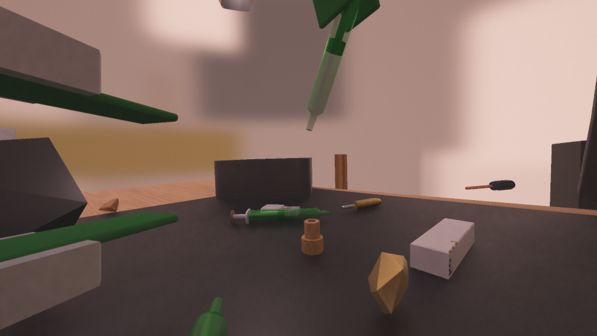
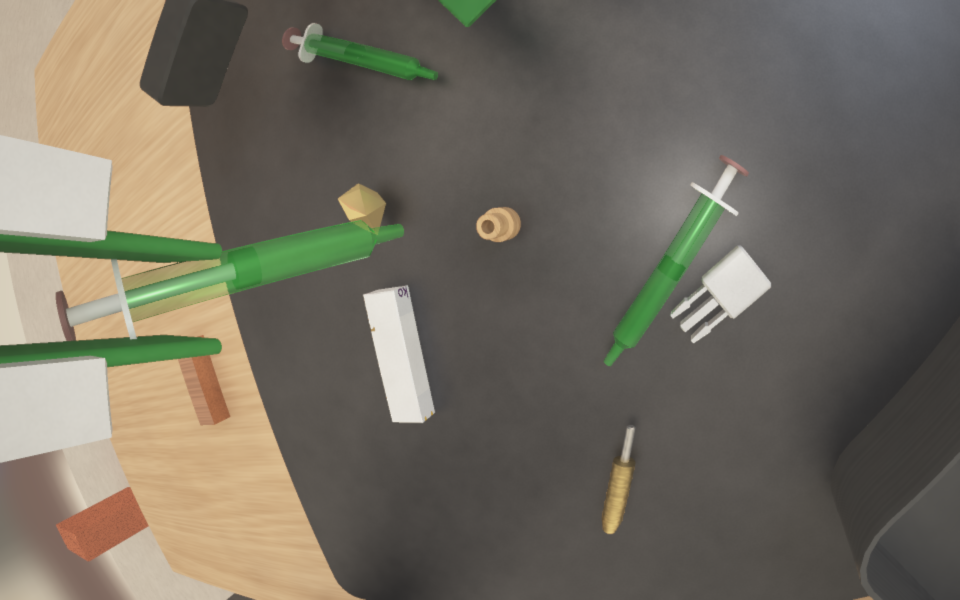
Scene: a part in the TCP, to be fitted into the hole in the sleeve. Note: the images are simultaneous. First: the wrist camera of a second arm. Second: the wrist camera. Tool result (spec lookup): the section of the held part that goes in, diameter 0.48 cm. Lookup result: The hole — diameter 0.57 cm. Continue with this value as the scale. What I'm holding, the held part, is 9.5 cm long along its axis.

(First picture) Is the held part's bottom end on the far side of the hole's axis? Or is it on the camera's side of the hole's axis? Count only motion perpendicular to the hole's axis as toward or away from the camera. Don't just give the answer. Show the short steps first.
The first picture: tip at [308, 130], hole at [311, 220]
The second picture: tip at [400, 230], hole at [487, 226]
Let g be the gap along the axis, d the offset away from the first picture's camera, and s the offset to the right in the first picture
s ≈ -0.4 mm
In the first picture it looks 54.9 mm out along the axis: 0.96 g + 0.28 d = 54.9
In the second picture it looks 25.3 mm out along the axis: 0.38 g - 0.64 d + 0.67 s = 25.3
Solving: g = 58.7 mm, d = -5.1 mm
Answer: camera's side
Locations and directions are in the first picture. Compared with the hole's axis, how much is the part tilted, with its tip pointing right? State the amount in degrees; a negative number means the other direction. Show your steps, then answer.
Tip at [308, 130]
50 mm back along its center line: [337, 42]
If it were straight, that would be at [306, 47]
The difference has a component of 28.8 px right
At about 1.74 px/mm, that's 28.8 / 1.74 = 16.6 mm
Its back end leans asin(16.6 / 50) = 19° that way, so its tip points left
Answer: -19
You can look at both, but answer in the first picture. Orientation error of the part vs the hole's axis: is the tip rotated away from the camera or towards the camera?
away
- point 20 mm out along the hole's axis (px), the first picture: [311, 190]
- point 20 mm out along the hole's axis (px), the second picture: [467, 230]
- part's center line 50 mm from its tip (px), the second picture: [236, 270]
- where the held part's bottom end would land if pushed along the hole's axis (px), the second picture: [478, 218]
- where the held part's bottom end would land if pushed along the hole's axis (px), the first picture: [311, 223]
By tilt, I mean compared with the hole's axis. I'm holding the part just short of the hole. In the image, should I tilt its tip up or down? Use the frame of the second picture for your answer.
Down
